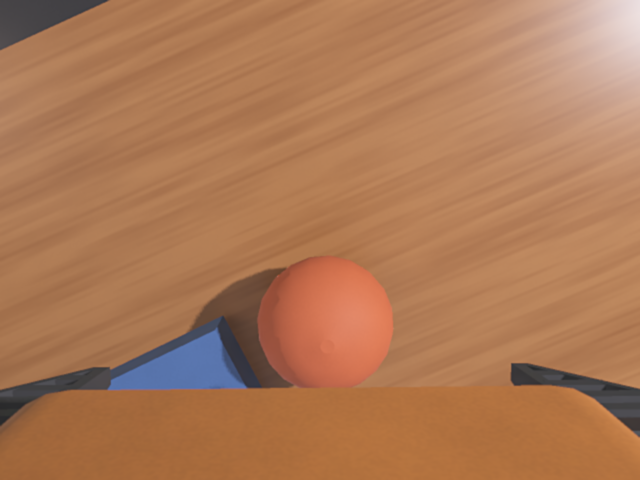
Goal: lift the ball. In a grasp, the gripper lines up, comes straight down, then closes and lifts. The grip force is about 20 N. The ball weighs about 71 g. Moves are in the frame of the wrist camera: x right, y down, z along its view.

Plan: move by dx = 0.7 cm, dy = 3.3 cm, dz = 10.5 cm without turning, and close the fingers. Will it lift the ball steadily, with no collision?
No

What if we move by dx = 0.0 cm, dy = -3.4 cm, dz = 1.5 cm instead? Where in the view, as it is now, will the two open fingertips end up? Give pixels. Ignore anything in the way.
[129, 248] and [491, 246]

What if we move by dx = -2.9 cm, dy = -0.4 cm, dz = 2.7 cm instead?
[51, 343] and [390, 340]

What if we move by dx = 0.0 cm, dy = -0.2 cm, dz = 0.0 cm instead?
[110, 368] and [510, 364]
